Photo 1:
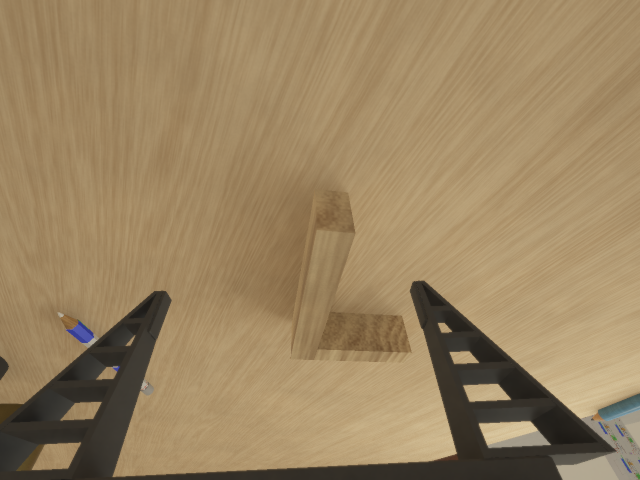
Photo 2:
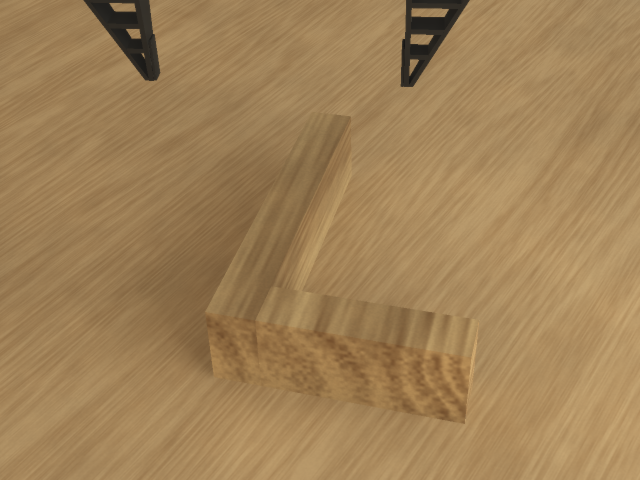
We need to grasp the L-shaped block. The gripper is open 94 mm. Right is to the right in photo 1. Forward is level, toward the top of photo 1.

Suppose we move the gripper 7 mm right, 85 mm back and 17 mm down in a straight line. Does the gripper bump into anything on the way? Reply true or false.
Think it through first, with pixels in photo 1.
Path of the gripper's tip: (290, 290) to (311, 348)
Height above the table: 50 mm to 33 mm
Nothing is in the way.
Answer: false
